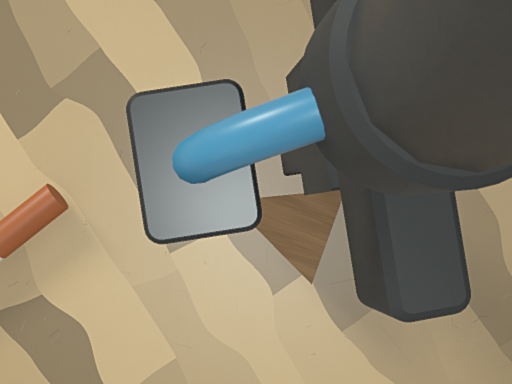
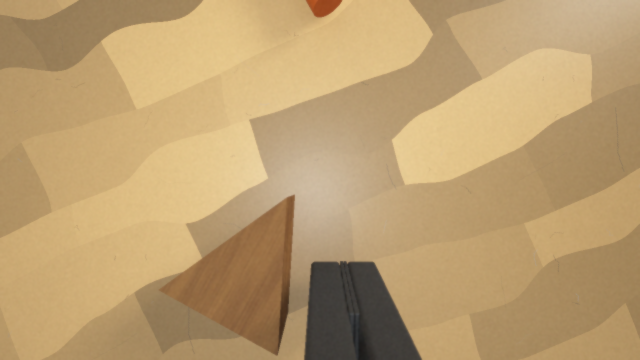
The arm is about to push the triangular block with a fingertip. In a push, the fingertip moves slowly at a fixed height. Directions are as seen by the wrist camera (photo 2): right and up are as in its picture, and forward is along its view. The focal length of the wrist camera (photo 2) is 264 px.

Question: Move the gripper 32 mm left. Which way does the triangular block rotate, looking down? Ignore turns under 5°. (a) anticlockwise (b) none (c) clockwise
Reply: c
